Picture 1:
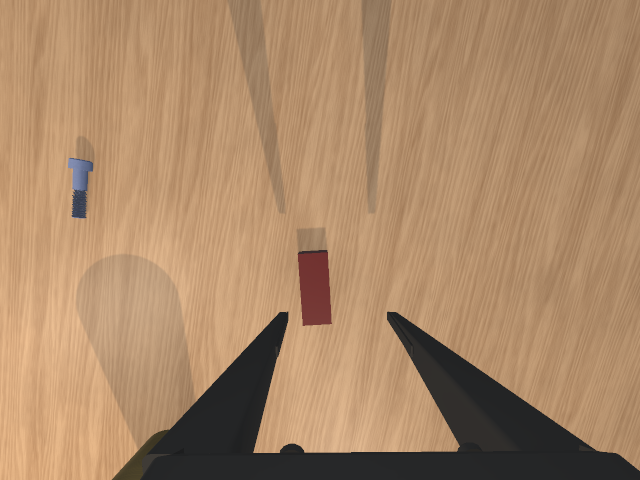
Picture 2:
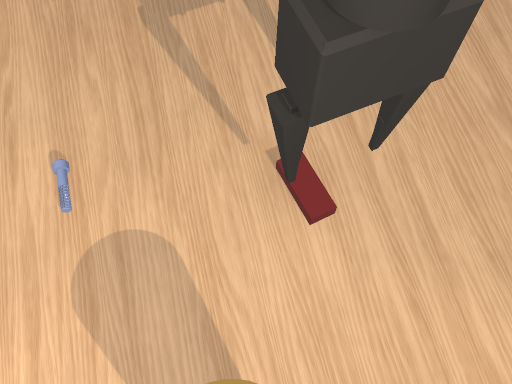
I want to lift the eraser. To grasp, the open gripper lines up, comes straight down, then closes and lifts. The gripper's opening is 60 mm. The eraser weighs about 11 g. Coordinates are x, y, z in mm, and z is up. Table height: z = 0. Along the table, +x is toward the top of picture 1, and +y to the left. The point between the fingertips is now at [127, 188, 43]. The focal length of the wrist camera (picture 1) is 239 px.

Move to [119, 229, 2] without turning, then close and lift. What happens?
A finger hits the eraser on the way in.

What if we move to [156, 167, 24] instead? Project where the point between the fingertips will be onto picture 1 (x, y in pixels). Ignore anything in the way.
[367, 262]

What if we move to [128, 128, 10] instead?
[415, 294]

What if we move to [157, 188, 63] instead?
[341, 277]

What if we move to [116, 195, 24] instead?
[325, 318]

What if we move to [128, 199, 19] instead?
[319, 299]

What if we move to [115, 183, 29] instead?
[344, 323]

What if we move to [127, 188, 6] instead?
[333, 294]
